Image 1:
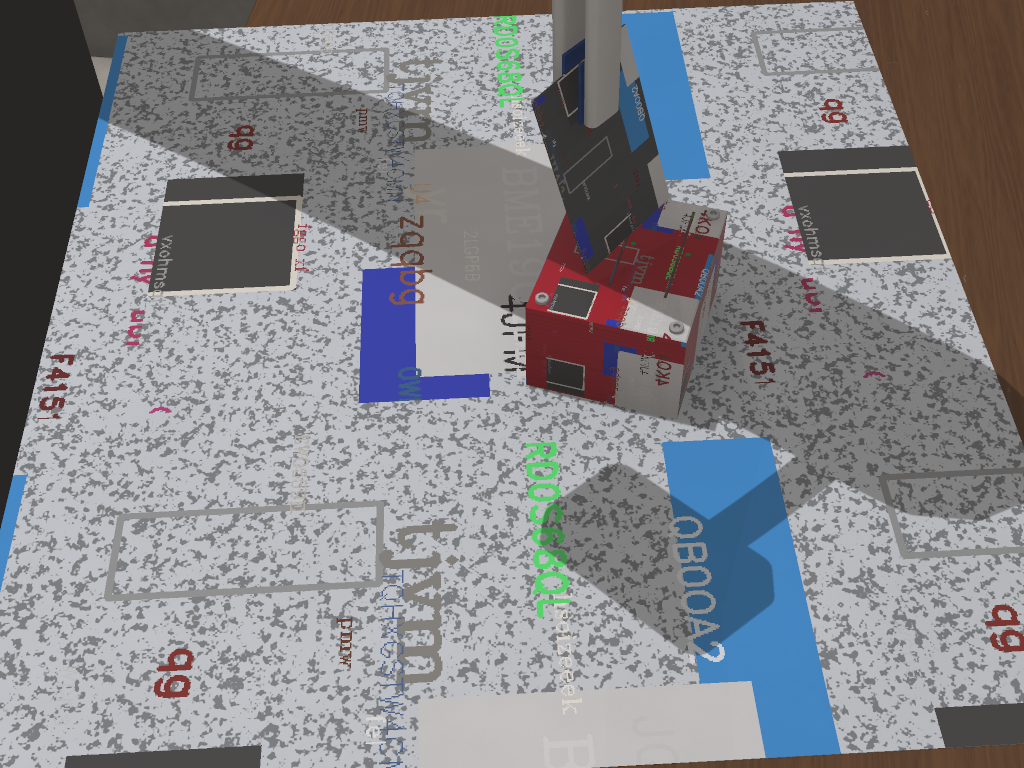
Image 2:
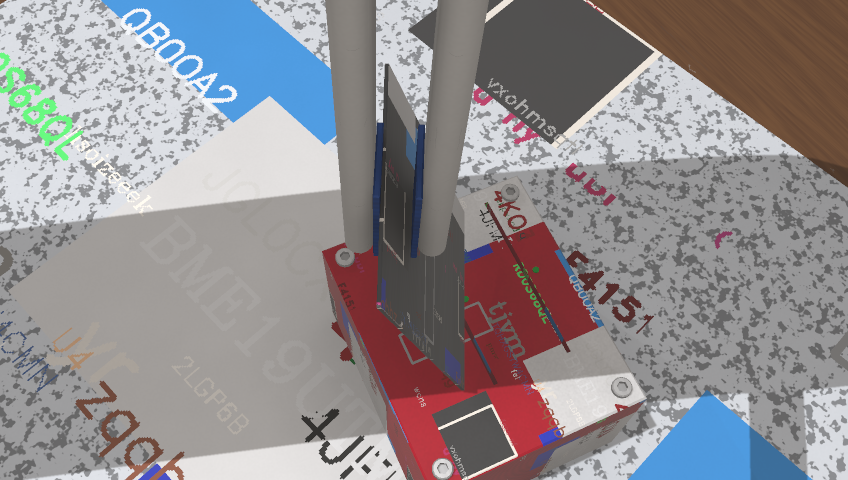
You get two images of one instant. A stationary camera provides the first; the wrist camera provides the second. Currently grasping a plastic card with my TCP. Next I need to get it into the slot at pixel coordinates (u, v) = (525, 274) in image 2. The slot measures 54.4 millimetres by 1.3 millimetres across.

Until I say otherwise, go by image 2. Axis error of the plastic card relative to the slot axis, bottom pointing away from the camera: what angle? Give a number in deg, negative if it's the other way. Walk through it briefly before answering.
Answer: Bottom at x=463, y=297
50 mm back along its center line: x=423, y=239
If it were straight, that would be at x=475, y=215
The difference has a component of 31.3 px towards the camera
At about 3.69 px/mm, that's 31.3 / 3.69 = 8.5 mm
Its top leans asin(8.5 / 50) = 10° that way, so its bottom points away from the camera
=> 10
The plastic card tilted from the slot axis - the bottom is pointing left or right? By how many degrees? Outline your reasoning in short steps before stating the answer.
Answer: Bottom at x=463, y=297
50 mm back along its center line: x=423, y=239
If it were straight, that would be at x=475, y=215
The difference has a component of 45.1 px left
At about 4.16 px/mm, that's 45.1 / 4.16 = 10.8 mm
Its top leans asin(10.8 / 50) = 12° that way, so its bottom points right
=> Right, 12°
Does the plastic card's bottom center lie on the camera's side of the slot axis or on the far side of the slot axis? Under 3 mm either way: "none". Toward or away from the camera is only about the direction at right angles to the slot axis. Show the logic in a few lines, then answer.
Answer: Image 2: bottom at x=463, y=297, slot at x=525, y=274
Image 1: bottom at x=628, y=235, slot at x=679, y=253
Let g be the gap along the axis, d the offset away from image 2's camera, and s the offset to the right in image 2
s ≈ -16.5 mm
In image 2 it looks -11.8 mm out along the axis: 0.44 g + 0.9 d + 0.06 s = -11.8
In image 1 it looks 5.5 mm out along the axis: 0.72 g + 0.47 d - 0.5 s = 5.5
Solving: g = 5.9 mm, d = -14.9 mm
=> Camera's side
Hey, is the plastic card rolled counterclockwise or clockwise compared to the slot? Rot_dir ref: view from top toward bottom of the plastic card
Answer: Clockwise
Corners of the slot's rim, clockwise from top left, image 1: x=692, y=213, x=694, y=213, x=667, y=296, x=664, y=295
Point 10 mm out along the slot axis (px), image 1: x=681, y=236
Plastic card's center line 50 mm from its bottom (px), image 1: x=601, y=139
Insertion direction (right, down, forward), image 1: [0.02, 0.65, 0.76]
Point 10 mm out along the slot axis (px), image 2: x=529, y=259
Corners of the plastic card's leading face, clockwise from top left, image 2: x=461, y=216, x=464, y=215, x=464, y=385, x=461, y=385
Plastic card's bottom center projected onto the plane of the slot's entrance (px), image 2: x=461, y=305
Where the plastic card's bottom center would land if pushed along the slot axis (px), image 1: x=628, y=245
